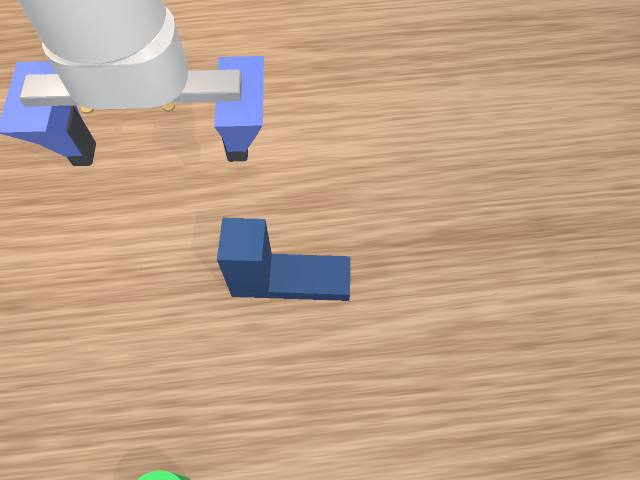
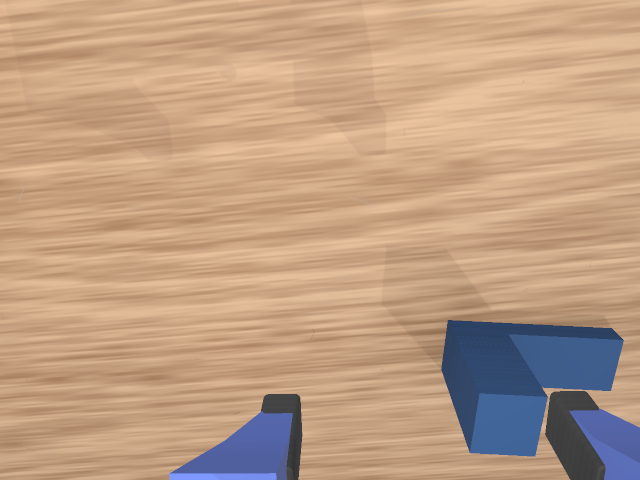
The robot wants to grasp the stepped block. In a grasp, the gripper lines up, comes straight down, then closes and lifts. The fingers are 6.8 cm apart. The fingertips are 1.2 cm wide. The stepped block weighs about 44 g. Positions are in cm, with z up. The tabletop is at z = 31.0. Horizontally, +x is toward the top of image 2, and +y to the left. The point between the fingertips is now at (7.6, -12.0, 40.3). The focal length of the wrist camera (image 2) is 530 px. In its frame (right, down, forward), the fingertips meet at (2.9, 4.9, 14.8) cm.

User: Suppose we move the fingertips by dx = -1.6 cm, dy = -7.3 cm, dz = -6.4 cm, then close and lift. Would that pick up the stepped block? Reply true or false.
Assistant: false

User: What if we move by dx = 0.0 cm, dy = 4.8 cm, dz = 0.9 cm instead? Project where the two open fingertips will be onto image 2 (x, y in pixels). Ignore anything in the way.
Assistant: (119, 433) and (374, 432)
